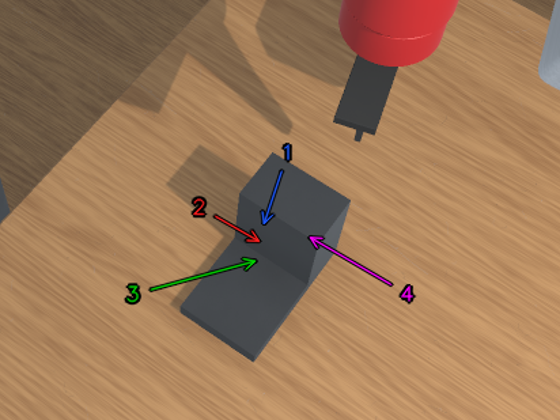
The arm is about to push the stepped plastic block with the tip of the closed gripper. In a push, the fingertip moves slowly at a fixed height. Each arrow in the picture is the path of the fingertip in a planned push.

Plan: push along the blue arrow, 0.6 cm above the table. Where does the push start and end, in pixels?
From [281, 171] to [264, 223]

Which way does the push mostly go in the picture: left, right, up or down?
down

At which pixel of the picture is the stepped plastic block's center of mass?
[279, 239]

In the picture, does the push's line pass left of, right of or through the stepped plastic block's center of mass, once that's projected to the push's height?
Left of it

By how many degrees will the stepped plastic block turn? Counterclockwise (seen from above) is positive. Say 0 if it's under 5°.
18
